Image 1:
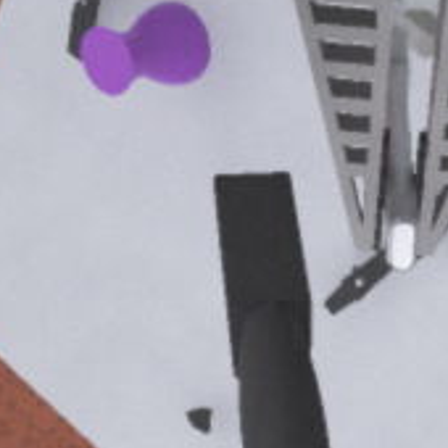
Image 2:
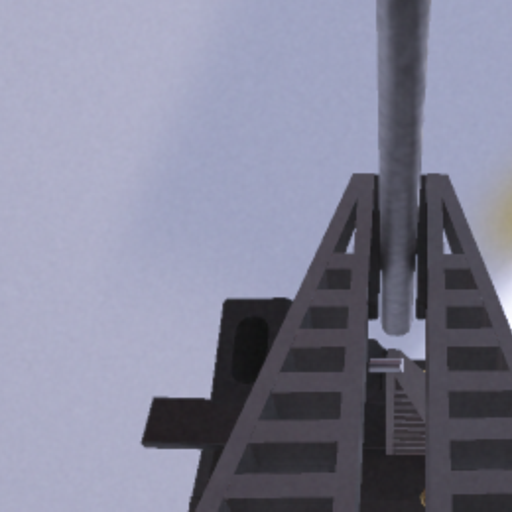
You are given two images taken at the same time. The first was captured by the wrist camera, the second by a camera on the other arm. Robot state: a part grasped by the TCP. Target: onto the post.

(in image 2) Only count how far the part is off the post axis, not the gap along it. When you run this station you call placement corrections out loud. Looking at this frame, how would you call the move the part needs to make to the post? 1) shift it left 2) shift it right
2

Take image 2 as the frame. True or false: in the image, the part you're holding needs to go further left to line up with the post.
False

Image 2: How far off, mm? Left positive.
20.4 mm

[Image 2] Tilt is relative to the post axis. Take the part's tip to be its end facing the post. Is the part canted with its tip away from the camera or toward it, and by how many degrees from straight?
Tip toward the camera, 15°

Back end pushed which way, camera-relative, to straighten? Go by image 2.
Toward the camera.

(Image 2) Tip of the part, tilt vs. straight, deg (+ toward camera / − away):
15°

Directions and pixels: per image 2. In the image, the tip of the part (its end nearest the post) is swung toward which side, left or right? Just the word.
left

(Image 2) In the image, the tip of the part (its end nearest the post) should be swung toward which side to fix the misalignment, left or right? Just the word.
right
